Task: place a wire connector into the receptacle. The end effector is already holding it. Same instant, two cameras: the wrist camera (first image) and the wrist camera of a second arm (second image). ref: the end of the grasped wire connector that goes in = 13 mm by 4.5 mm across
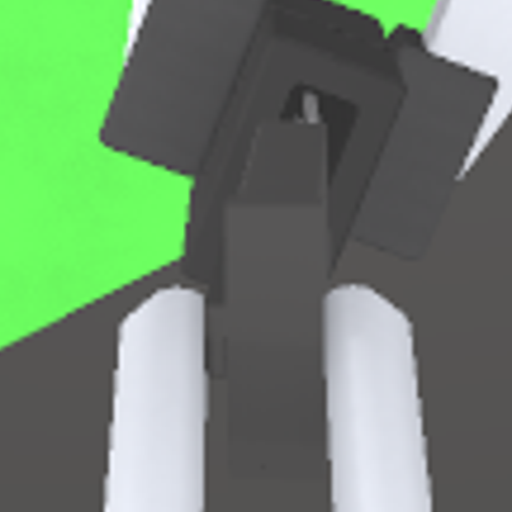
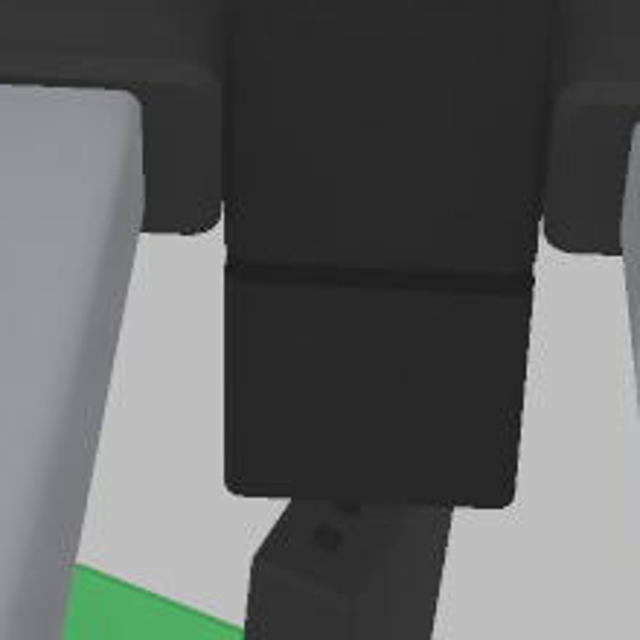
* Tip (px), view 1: (293, 218)
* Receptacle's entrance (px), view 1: (292, 181)
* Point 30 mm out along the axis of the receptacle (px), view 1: (306, 355)
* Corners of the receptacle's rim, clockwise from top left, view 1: (294, 80), (362, 106), (291, 280), (224, 255)
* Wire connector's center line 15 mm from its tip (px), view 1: (282, 297)
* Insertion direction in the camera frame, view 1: [0.01, -0.15, 0.99]
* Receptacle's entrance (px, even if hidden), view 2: (377, 328)
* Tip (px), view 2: (368, 471)
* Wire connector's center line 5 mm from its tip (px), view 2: (356, 559)
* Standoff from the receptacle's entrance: 7.7 mm
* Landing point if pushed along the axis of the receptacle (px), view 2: (375, 325)
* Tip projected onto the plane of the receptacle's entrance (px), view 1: (290, 183)
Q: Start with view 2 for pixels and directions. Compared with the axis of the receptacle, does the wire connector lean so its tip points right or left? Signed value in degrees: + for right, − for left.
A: +4
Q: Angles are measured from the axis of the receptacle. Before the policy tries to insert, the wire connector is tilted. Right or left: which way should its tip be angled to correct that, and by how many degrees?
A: Left, 4 degrees
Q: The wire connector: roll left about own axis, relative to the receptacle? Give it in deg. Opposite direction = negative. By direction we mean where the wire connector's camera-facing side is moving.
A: +22
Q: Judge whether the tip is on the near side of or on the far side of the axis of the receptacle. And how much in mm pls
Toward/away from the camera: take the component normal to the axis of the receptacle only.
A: Far side, 0.2 mm
